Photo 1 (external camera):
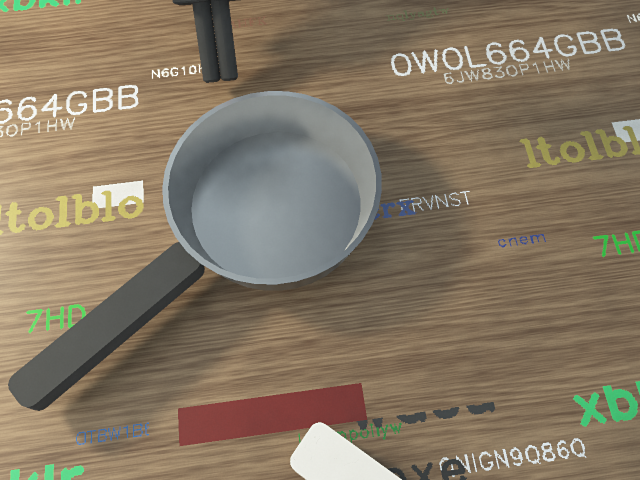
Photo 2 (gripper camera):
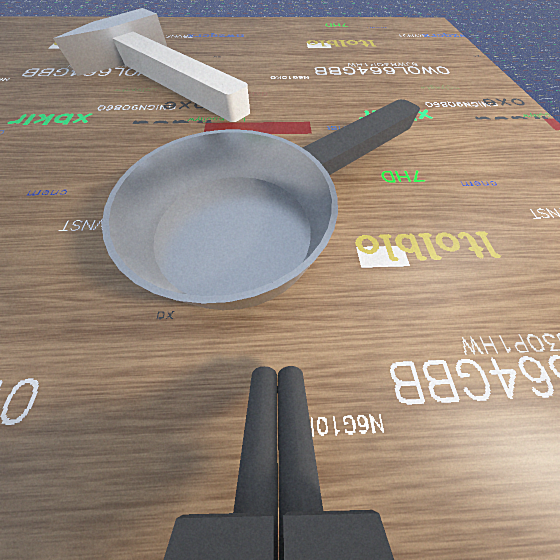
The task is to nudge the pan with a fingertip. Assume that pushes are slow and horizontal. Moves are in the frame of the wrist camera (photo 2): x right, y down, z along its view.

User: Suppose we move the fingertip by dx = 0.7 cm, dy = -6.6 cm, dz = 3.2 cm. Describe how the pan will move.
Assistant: It slides, and turns counterclockwise by about 15° (seen from above).

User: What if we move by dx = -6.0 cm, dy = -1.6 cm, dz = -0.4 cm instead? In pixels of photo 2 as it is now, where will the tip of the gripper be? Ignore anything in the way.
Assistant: (150, 342)
